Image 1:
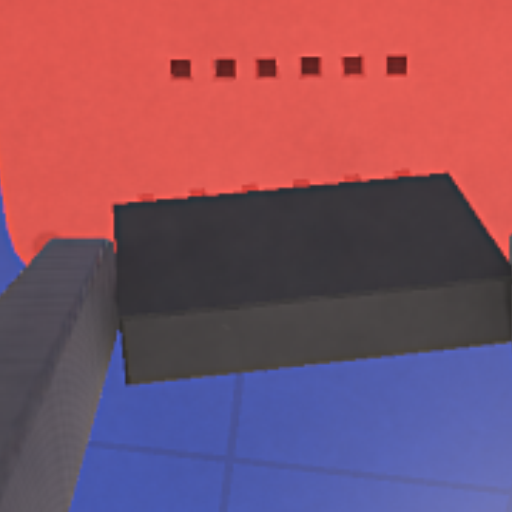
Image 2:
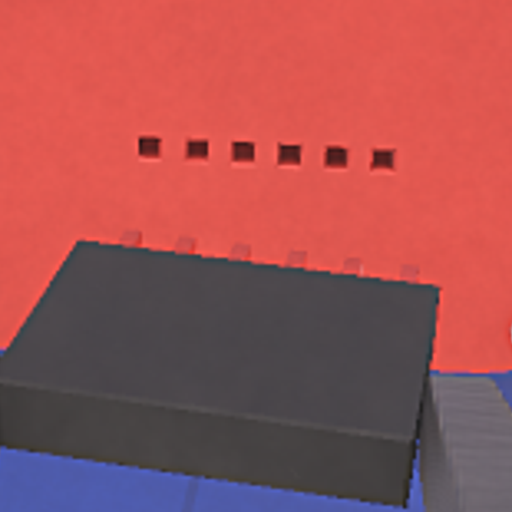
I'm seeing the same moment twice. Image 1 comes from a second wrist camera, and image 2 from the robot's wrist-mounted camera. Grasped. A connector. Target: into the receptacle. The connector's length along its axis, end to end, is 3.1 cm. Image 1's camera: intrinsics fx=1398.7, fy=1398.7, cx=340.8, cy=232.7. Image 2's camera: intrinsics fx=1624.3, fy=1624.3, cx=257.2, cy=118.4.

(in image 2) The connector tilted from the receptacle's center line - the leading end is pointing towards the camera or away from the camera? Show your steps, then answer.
Leading end at [270, 254]
30 mm back along its center line: [197, 435]
If it were straight, that would be at [274, 402]
The difference has a component of 35.1 px away from the camera
At about 12.47 px/mm, that's 35.1 / 12.47 = 2.8 mm
Its rear end leans asin(2.8 / 30) = 5° that way, so its leading end points towards the camera
Final answer: towards

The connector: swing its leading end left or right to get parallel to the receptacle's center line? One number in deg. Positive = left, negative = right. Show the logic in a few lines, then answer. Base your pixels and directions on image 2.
Leading end at [270, 254]
30 mm back along its center line: [197, 435]
If it were straight, that would be at [274, 402]
The difference has a component of 77.6 px left
At about 13.71 px/mm, that's 77.6 / 13.71 = 5.7 mm
Its rear end leans asin(5.7 / 30) = 11° that way, so its leading end points right
Final answer: 11

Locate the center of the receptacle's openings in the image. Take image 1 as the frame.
[288, 67]

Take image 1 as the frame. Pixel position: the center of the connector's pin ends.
[275, 189]

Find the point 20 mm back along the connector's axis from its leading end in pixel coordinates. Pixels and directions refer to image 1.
[304, 273]

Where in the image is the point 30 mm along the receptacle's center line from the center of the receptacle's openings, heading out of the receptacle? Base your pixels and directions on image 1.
[275, 187]

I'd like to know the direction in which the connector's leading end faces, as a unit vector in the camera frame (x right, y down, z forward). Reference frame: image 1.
[-0.17, -0.39, 0.91]

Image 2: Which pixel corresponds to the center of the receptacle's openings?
[267, 154]

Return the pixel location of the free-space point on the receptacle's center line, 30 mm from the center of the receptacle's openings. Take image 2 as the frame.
[269, 254]

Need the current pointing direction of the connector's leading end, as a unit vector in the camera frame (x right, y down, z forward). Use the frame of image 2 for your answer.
[0.18, -0.37, 0.91]

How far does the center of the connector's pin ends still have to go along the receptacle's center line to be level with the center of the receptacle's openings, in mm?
30.2 mm

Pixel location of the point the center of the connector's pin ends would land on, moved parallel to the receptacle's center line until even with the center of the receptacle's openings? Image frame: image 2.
[267, 154]

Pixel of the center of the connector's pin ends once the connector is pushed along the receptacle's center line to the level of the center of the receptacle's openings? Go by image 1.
[288, 67]
